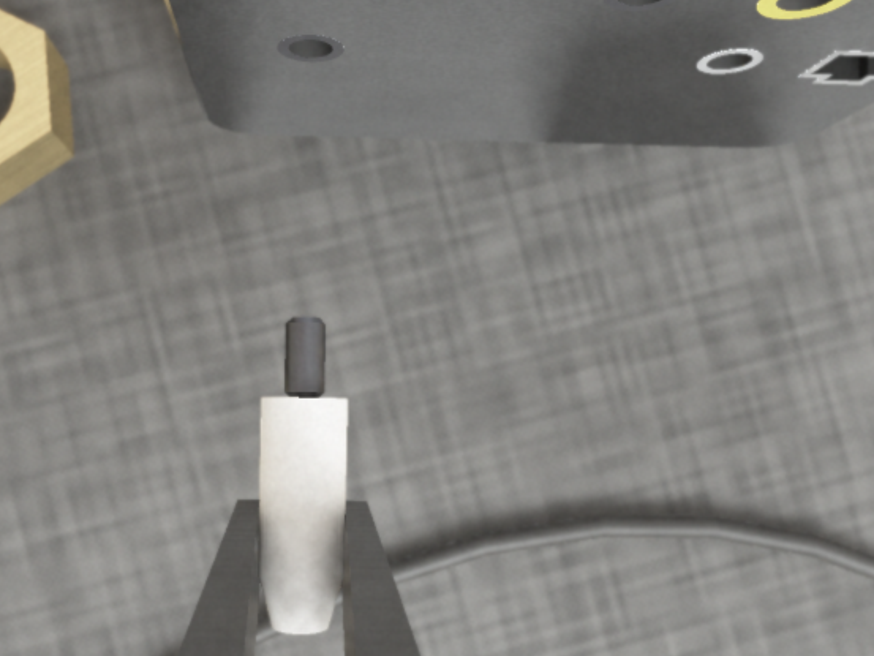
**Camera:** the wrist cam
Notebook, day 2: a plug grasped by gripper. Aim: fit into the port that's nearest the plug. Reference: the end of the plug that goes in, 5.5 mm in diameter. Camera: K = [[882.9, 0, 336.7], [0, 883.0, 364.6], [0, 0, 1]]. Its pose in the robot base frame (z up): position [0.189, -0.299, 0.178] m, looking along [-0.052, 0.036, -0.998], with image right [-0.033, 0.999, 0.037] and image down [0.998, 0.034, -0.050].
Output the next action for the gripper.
It's lined up and straight, so guide it straight in.
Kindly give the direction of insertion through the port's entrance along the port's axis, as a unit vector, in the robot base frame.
[-1.00, -0.02, 0.00]
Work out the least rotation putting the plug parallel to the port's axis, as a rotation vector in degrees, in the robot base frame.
[0, 0, 0]
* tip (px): (305, 318)
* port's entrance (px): (310, 48)
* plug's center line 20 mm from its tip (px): (303, 464)
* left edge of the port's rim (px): (288, 47)
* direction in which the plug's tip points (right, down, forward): [0.02, -1.00, 0.05]
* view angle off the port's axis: 67°
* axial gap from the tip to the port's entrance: 37.6 mm
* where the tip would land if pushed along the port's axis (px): (310, 48)
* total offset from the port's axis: 0.0 mm
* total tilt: 0°
